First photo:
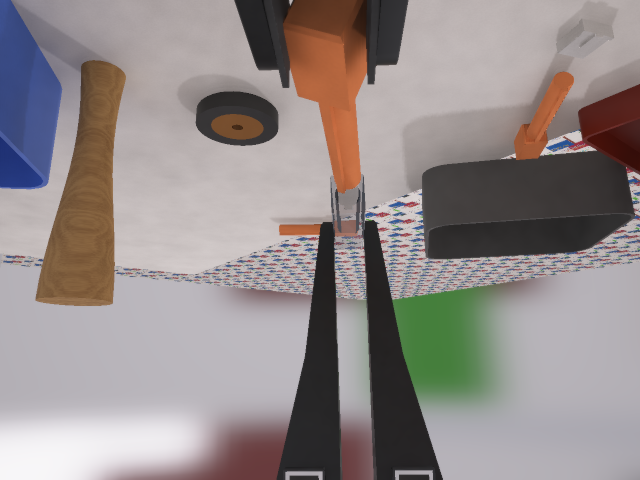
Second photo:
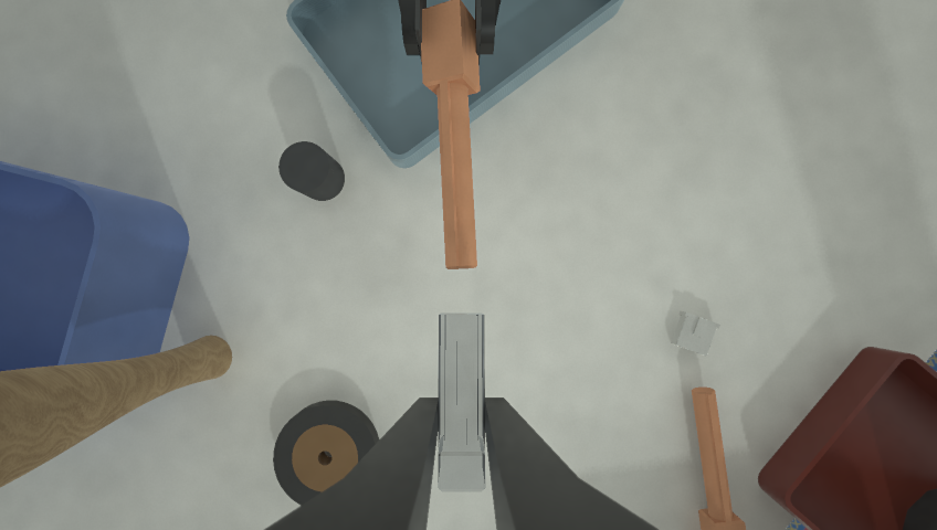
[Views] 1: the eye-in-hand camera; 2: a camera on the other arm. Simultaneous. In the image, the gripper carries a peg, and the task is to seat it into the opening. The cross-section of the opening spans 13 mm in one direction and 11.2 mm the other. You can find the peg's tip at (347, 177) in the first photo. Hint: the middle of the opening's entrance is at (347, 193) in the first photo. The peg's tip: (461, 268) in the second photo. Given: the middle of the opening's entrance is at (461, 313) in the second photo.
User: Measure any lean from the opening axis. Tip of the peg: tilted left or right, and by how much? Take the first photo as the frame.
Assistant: Right by 3°
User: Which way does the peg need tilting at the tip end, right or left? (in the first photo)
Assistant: Left
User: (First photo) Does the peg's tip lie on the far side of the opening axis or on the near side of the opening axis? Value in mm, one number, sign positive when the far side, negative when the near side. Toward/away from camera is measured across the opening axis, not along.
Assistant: 0.1
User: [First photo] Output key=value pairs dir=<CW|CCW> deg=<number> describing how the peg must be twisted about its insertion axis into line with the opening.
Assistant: dir=CCW deg=24
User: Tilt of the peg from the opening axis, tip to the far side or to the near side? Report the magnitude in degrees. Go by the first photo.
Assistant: far side, 1°
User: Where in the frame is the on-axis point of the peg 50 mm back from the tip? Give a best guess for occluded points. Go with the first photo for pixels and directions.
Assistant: (338, 109)
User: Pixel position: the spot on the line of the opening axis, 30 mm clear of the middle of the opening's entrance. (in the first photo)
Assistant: (347, 161)
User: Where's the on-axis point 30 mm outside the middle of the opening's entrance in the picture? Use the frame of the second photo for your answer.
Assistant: (461, 226)
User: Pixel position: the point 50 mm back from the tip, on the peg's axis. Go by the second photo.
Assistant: (454, 126)
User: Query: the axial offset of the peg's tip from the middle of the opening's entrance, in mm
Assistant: 15.5 mm
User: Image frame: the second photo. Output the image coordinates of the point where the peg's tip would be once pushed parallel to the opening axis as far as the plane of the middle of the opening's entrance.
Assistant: (461, 313)
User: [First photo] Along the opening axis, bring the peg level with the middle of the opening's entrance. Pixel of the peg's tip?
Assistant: (347, 193)
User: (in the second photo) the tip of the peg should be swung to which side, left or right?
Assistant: left
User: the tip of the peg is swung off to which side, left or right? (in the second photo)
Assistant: right
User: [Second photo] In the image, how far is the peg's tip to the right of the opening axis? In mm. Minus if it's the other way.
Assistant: 0.1
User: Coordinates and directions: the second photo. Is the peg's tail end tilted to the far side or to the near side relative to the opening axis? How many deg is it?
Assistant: near side, 1°
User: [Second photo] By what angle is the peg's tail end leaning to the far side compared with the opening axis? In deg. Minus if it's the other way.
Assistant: -1
